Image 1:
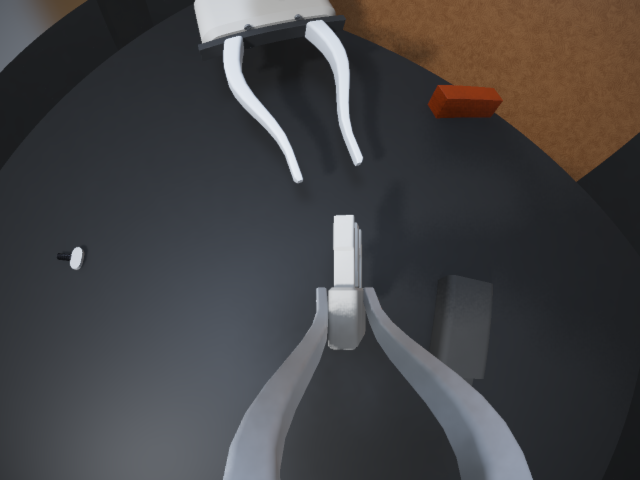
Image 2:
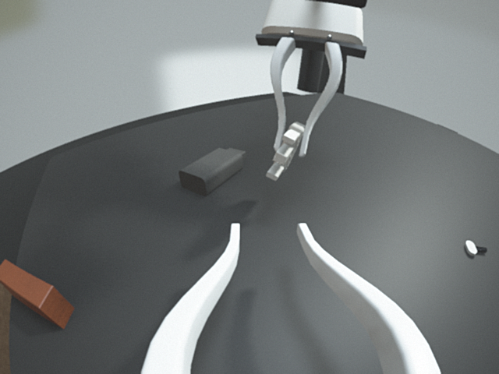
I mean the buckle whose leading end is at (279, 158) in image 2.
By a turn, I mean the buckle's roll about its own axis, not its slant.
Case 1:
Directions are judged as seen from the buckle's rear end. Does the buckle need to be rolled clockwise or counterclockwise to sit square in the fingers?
Clockwise
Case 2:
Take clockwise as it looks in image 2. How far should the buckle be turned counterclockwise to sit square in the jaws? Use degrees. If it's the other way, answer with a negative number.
+15
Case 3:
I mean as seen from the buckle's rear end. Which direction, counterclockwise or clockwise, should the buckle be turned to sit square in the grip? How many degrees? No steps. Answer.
15 degrees clockwise
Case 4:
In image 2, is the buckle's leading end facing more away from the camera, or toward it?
Toward
